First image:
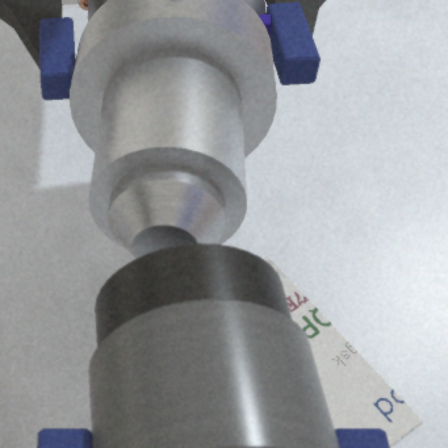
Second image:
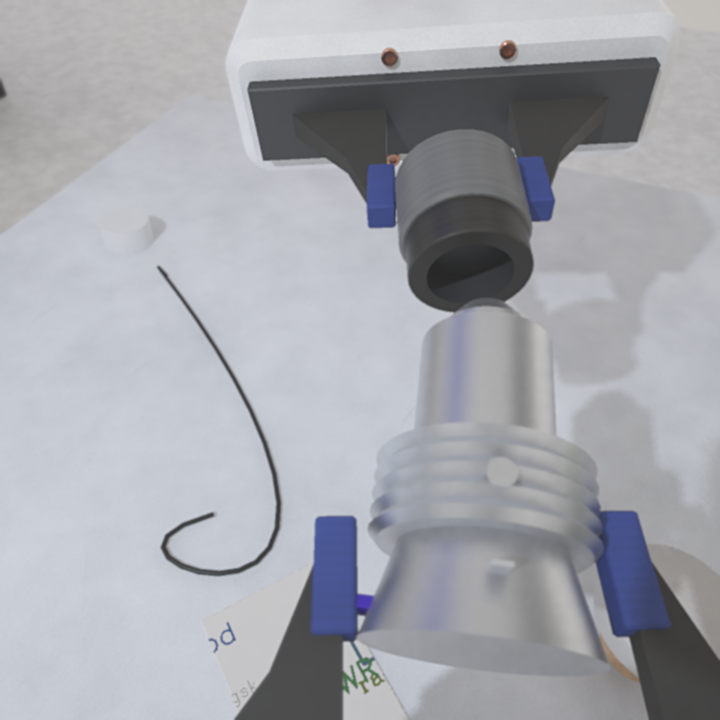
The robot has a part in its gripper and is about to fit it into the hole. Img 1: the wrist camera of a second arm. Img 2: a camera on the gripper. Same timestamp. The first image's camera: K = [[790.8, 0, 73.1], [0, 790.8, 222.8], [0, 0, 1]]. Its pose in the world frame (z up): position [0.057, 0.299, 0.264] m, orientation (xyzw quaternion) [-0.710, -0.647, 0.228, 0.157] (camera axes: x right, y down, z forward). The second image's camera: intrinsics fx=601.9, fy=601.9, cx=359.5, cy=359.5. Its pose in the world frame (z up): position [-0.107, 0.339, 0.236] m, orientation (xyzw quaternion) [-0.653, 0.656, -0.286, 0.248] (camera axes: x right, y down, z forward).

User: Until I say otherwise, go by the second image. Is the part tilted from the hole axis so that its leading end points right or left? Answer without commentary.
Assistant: right
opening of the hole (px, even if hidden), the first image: [188, 303]
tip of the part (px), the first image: [164, 248]
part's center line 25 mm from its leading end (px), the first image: [169, 148]
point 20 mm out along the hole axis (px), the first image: [172, 210]
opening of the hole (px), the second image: [470, 275]
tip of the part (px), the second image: [486, 313]
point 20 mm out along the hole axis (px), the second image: [480, 346]
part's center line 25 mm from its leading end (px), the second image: [484, 413]
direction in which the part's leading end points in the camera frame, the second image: [0.13, -0.84, 0.53]
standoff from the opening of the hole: 11.3 mm
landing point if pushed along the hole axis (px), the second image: [480, 274]
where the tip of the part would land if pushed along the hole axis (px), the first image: [173, 303]
